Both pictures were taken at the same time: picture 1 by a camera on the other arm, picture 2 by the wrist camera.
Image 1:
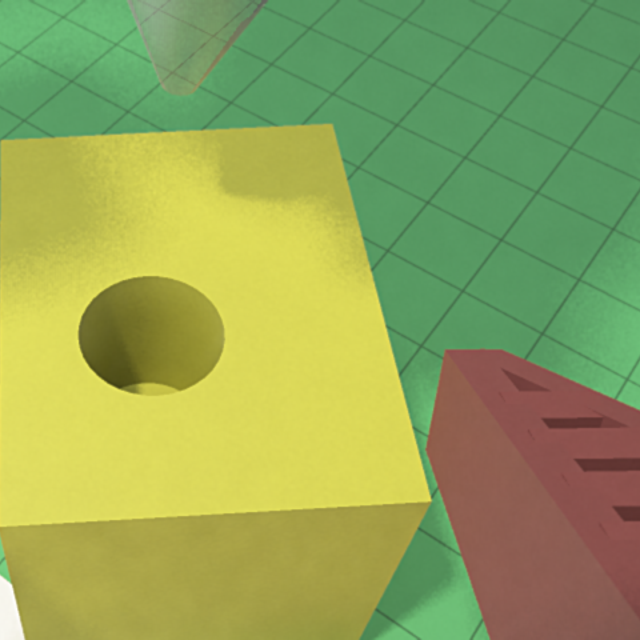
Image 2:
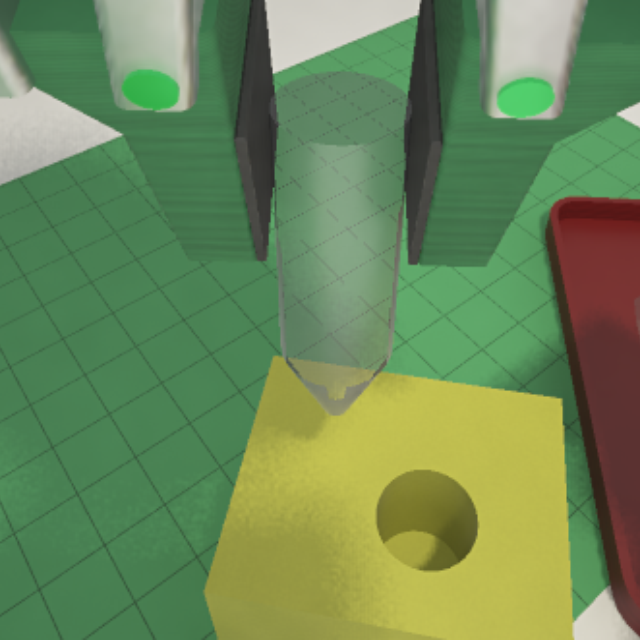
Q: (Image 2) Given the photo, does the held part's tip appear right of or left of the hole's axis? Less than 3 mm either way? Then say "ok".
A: Left

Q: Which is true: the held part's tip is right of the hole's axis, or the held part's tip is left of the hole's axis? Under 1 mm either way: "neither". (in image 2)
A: Left

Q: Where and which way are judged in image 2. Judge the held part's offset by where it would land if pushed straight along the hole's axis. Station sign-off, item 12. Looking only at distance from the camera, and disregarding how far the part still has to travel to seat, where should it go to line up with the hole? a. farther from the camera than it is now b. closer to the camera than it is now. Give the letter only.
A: b

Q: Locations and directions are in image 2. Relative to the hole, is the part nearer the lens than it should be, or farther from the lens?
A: Farther
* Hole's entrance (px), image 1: [151, 333]
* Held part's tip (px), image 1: [179, 83]
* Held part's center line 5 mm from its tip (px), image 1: [184, 49]
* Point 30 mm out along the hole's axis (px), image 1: [156, 167]
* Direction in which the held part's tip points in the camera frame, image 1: [-0.07, 0.59, 0.80]
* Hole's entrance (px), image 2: [426, 517]
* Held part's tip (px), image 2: [335, 404]
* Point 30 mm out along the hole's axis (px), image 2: [440, 430]
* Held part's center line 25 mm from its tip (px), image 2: [337, 300]
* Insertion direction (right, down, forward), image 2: [0.00, 0.76, 0.65]
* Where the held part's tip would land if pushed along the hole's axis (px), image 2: [336, 480]
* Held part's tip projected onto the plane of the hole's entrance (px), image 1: [171, 227]
